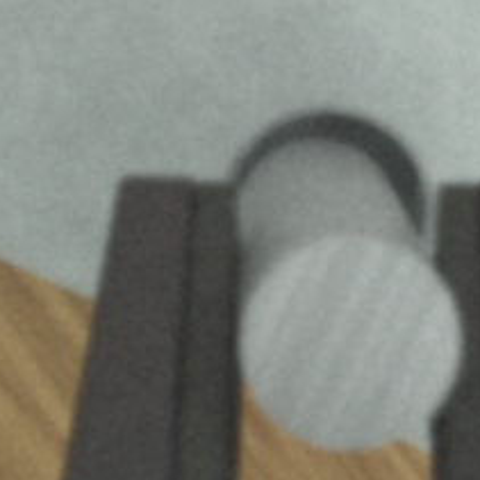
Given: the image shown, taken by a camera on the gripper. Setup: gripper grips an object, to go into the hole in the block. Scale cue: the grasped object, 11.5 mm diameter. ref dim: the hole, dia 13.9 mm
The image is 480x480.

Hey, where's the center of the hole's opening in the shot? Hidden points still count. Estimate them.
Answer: [328, 210]

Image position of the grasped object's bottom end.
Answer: [316, 219]

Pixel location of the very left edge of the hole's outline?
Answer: [230, 210]

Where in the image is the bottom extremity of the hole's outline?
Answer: [328, 304]

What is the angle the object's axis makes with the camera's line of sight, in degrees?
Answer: 11

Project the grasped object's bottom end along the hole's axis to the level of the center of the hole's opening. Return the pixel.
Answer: [316, 217]

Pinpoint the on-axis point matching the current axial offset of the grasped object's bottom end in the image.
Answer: [328, 213]

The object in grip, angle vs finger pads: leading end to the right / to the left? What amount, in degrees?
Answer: 4° left

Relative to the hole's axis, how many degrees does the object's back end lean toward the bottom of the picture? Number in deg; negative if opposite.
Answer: -4

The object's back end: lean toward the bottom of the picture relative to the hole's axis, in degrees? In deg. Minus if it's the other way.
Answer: -4

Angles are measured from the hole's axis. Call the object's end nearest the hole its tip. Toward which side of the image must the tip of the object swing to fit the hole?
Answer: Right

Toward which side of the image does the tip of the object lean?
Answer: Left

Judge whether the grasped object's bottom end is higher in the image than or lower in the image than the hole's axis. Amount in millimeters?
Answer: 0.5 mm lower

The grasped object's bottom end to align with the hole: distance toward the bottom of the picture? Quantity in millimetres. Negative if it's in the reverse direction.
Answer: -0.5
